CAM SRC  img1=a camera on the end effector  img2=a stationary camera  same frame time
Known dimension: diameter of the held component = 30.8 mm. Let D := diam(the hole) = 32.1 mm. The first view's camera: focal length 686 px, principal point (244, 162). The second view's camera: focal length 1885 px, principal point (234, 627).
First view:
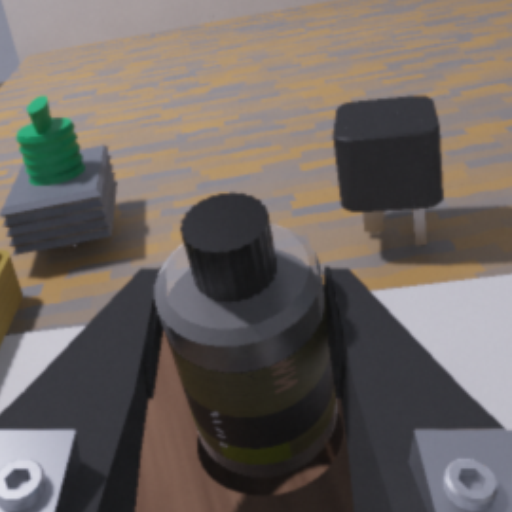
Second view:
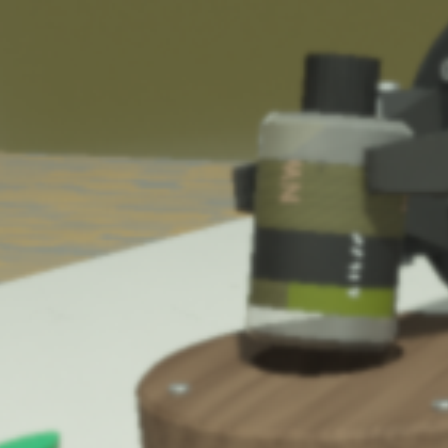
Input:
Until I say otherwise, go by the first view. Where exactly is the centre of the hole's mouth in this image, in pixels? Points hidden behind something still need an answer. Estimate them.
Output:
(269, 433)
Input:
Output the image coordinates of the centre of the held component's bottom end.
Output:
(267, 414)
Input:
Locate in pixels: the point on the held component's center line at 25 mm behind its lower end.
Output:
(251, 341)
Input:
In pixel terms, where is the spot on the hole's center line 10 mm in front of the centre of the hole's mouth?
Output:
(262, 398)
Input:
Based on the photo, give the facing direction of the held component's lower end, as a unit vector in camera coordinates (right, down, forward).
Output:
[0.15, 0.80, 0.58]
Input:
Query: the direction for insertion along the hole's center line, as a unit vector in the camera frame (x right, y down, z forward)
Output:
[0.16, 0.91, 0.38]
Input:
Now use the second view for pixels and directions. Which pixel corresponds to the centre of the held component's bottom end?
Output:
(318, 343)
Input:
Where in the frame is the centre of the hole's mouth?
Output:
(327, 356)
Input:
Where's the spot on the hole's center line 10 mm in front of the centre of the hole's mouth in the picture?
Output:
(324, 308)
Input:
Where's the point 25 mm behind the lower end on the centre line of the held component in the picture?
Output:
(329, 219)
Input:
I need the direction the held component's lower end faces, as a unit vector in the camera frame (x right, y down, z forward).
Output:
[-0.08, 0.97, 0.22]
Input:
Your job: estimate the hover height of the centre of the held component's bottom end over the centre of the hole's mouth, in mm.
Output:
3.2
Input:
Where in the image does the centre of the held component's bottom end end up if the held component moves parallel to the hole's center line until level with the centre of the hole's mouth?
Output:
(319, 358)
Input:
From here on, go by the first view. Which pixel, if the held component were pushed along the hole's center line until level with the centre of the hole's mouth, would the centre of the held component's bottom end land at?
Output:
(269, 425)
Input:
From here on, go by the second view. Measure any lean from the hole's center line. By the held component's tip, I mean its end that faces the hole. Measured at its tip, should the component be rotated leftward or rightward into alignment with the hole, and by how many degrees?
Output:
Rightward, 9°
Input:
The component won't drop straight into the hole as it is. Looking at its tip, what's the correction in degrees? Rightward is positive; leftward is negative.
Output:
+9°
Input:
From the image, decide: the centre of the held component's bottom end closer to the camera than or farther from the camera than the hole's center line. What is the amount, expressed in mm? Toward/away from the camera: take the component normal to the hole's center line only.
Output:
1.7 mm closer
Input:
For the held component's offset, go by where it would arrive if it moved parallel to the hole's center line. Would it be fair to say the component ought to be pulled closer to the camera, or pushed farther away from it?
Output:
pushed
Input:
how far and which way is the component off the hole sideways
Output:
1.7 mm left
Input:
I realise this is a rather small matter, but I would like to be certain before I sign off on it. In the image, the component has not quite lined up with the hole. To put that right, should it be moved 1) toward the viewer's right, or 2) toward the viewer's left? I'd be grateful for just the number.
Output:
1
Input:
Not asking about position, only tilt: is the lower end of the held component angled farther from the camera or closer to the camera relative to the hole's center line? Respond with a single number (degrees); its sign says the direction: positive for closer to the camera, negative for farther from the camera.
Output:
10
